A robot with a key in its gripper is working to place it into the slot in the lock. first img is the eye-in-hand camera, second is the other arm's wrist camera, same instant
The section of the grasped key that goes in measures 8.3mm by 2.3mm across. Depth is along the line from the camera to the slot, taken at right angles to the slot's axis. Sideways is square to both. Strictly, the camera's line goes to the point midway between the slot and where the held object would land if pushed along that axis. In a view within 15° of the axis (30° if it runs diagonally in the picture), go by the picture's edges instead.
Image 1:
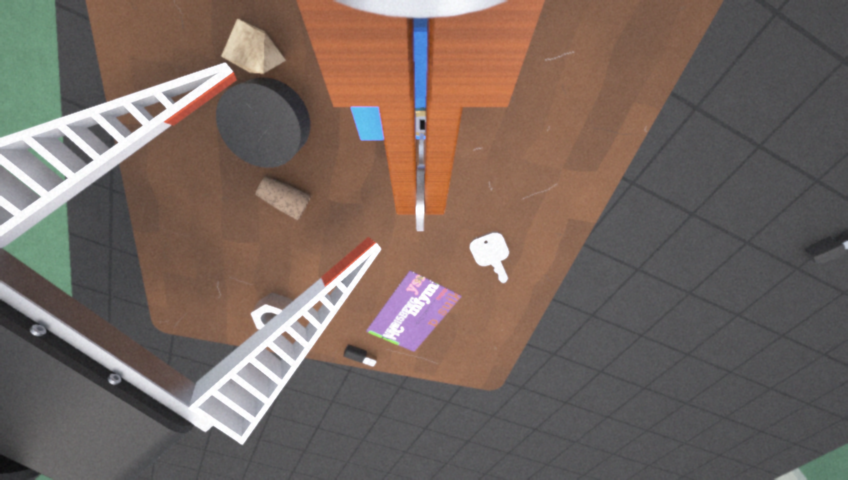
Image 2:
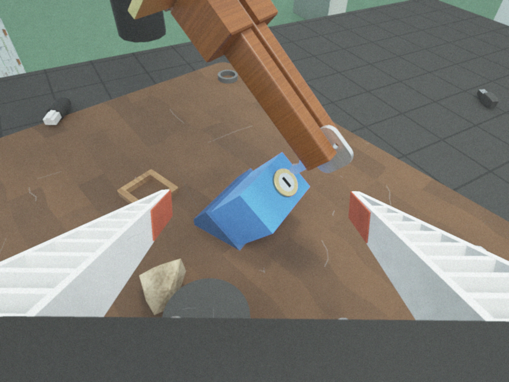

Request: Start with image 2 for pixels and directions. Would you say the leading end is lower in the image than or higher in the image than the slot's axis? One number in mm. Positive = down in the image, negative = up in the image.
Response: -6
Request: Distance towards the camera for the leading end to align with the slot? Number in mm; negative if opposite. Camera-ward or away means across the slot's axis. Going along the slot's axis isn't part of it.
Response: -2
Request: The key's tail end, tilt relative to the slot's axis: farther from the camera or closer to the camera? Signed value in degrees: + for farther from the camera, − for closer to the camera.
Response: -1
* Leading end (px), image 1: [421, 134]
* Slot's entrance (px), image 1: [422, 124]
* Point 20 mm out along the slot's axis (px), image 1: [422, 156]
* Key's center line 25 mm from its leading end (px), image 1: [420, 176]
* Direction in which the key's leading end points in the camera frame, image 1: [0.02, -0.95, 0.33]
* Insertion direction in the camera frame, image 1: [0.00, -0.94, 0.33]
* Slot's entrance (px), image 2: [286, 182]
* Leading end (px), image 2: [290, 170]
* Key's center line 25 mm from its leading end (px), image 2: [314, 157]
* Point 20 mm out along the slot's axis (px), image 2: [304, 172]
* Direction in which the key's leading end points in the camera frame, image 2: [-0.54, 0.29, 0.79]
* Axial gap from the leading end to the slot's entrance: 11 mm
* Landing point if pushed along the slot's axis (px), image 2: [281, 175]
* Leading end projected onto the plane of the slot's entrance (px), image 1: [421, 117]
